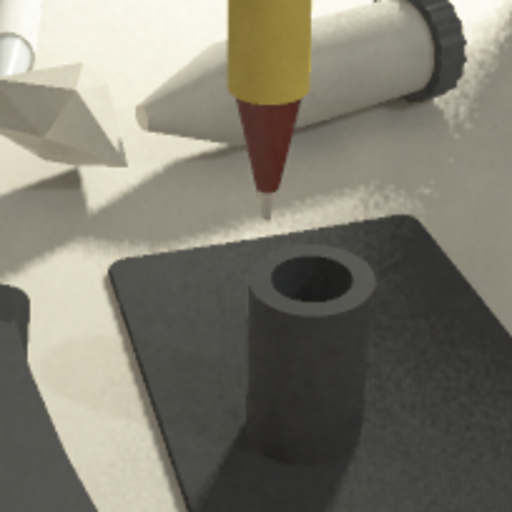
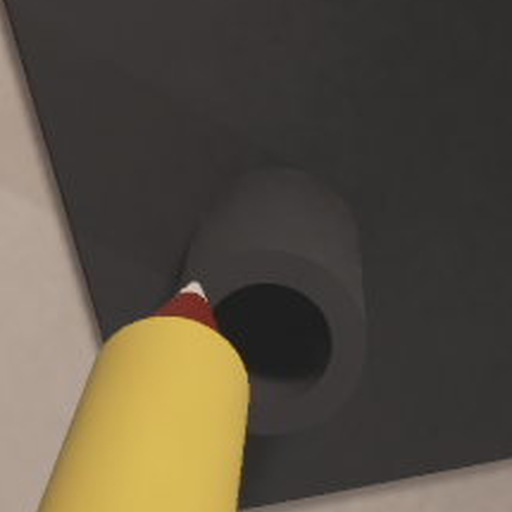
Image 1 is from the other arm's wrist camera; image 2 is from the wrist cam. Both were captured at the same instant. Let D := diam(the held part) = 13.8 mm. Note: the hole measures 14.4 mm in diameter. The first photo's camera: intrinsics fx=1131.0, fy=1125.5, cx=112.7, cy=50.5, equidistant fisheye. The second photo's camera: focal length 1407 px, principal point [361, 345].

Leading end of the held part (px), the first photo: [267, 218]
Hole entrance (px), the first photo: [311, 278]
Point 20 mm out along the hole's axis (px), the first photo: [315, 178]
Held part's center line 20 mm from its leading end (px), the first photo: [268, 118]
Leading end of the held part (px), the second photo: [194, 288]
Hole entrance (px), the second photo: [267, 344]
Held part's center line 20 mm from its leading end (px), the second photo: [175, 364]
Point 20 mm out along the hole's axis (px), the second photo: [259, 420]
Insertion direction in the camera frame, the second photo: [-0.02, -0.37, 0.93]
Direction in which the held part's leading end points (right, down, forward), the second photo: [-0.03, -0.38, 0.93]
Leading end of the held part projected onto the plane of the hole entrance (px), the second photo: [199, 266]
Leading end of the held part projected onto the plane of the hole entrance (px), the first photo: [266, 252]
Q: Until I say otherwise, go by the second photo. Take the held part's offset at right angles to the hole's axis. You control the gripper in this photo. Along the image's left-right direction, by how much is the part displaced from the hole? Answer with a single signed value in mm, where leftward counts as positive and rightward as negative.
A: +9 mm
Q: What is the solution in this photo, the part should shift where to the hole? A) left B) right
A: B
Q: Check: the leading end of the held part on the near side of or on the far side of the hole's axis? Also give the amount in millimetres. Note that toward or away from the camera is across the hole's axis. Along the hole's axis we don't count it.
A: 8 mm to the near side
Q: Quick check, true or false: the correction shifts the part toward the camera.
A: False
